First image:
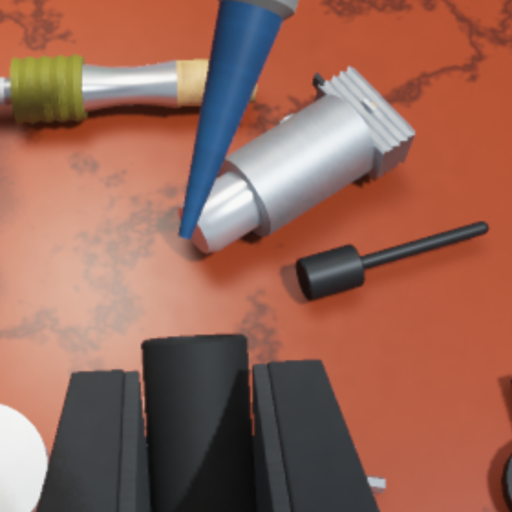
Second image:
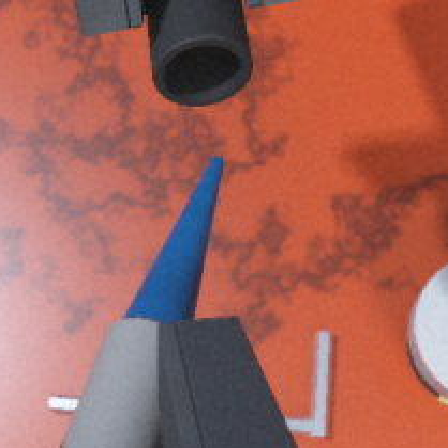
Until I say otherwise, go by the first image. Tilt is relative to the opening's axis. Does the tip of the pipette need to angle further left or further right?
Further right
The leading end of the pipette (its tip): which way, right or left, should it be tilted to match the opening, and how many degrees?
Right, 20°
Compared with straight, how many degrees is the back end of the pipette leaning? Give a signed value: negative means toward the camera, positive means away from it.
-6°
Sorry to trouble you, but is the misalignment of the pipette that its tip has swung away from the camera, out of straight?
Yes
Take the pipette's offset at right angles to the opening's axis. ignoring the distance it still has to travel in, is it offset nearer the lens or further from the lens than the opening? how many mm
further from the lens, 2.8 mm
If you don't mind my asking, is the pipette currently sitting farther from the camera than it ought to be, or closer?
farther
